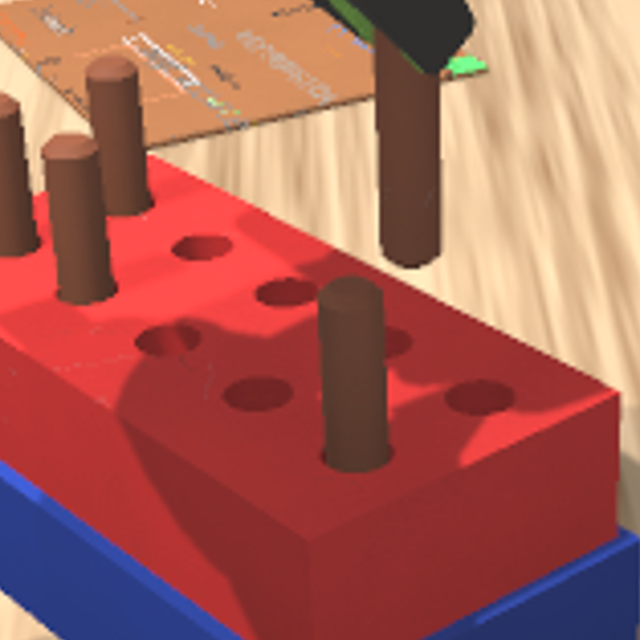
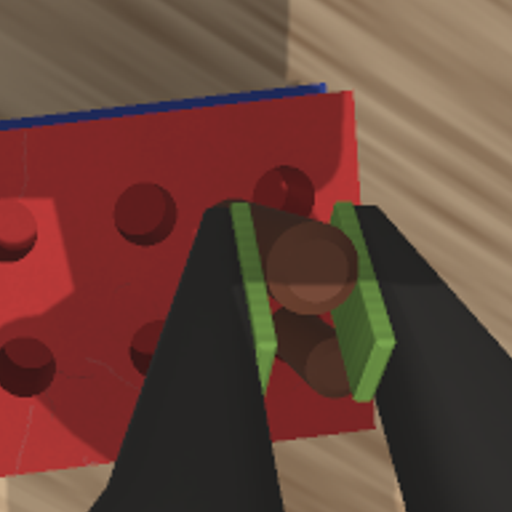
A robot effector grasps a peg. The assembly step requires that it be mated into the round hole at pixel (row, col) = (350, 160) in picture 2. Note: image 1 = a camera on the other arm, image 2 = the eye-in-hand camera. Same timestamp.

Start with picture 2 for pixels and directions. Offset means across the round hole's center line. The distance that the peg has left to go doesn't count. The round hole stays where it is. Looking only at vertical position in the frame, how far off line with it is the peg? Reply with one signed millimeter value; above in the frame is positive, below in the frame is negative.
+19.4 mm
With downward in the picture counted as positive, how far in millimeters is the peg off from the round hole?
-19.4 mm
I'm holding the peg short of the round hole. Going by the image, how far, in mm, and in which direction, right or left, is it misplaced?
7.4 mm, right
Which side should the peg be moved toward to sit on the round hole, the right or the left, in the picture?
left
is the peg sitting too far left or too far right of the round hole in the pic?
too far right
